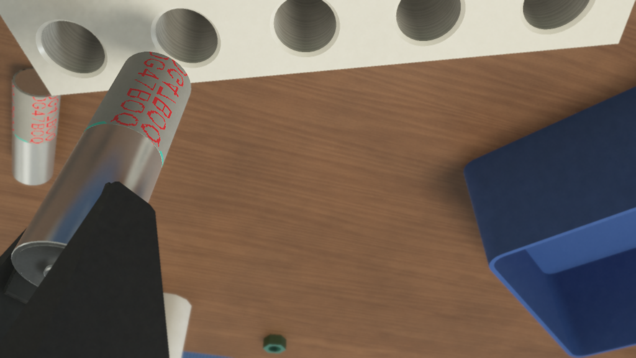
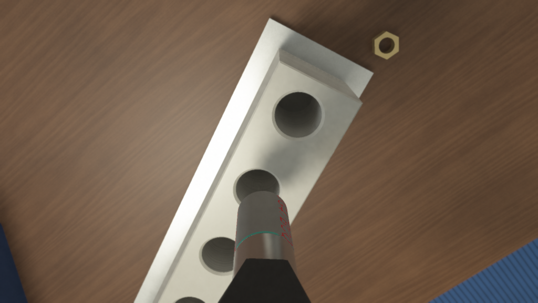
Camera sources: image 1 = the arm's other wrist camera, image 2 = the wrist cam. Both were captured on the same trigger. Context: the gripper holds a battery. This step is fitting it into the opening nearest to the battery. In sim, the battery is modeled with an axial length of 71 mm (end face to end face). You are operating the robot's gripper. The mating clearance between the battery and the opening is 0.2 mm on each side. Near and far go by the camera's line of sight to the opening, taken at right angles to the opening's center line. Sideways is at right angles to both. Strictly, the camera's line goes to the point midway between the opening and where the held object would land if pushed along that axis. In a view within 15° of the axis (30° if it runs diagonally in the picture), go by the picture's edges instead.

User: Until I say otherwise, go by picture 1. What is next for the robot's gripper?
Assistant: Tilt the battery's rear end 3 degrees to the right, pivoting on its tip. Move the battery 0.0039 m to the right. Then guide it straight in.
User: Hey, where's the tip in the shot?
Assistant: (157,81)
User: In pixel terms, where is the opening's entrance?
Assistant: (186,38)
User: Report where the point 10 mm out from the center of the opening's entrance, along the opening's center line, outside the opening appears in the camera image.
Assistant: (180,55)
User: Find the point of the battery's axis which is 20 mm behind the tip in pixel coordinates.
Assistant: (137,121)
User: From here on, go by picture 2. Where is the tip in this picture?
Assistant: (262,213)
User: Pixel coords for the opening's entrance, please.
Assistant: (257,190)
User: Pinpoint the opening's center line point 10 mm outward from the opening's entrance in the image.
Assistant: (256,200)
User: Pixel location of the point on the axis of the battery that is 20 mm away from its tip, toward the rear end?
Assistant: (263,238)
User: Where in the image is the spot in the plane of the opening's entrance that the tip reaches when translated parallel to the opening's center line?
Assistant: (264,186)
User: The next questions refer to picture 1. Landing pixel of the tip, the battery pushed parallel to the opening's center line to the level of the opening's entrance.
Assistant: (174,35)
